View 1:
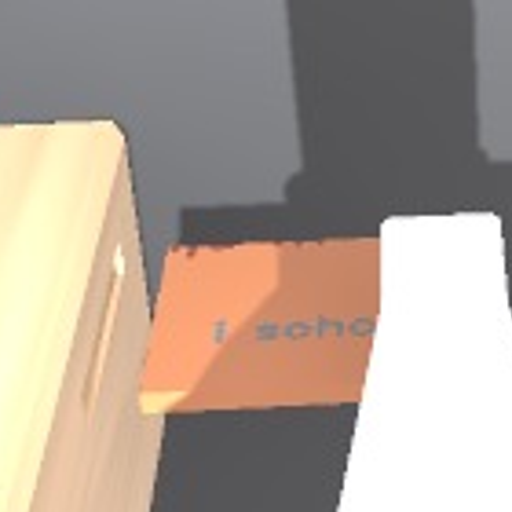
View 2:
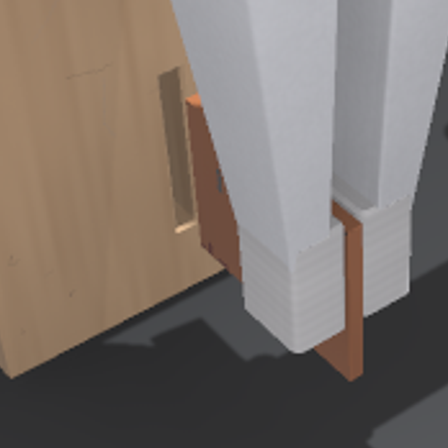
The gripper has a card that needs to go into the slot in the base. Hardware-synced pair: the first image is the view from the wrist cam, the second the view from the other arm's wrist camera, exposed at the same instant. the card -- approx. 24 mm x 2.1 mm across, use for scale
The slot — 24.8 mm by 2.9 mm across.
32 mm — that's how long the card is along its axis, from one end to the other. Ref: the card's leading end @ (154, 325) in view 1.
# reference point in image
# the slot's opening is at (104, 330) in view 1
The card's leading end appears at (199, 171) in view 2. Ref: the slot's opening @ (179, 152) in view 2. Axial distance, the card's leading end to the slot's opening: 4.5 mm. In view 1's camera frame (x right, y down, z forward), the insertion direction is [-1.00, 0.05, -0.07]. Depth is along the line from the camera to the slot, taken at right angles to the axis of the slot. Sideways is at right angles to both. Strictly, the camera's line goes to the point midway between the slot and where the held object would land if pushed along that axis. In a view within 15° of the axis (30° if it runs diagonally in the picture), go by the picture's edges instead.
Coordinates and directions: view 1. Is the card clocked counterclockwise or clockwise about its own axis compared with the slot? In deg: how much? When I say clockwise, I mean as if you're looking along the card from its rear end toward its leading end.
0°
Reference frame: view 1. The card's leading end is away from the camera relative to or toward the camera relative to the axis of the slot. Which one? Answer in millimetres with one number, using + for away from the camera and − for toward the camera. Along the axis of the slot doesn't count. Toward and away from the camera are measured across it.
0
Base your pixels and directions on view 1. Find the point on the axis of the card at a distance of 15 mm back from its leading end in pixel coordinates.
(320, 317)
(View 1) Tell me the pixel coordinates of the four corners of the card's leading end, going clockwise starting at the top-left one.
(166, 247), (169, 266), (140, 413), (137, 393)
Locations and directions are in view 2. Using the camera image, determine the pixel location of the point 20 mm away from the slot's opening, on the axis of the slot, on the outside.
(271, 232)
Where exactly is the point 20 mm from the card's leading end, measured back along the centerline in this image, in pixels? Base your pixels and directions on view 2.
(294, 253)
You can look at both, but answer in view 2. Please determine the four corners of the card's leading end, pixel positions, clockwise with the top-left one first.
(184, 98), (198, 91), (213, 238), (200, 245)
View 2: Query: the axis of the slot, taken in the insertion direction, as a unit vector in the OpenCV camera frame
[-0.63, -0.54, 0.56]
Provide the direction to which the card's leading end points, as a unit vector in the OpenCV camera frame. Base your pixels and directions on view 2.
[-0.63, -0.53, 0.56]
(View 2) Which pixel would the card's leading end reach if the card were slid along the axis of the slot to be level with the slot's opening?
(179, 154)
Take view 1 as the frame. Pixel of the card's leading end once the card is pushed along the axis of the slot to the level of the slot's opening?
(104, 328)
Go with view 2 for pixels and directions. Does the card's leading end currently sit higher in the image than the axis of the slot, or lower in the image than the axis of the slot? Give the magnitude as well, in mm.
0 mm
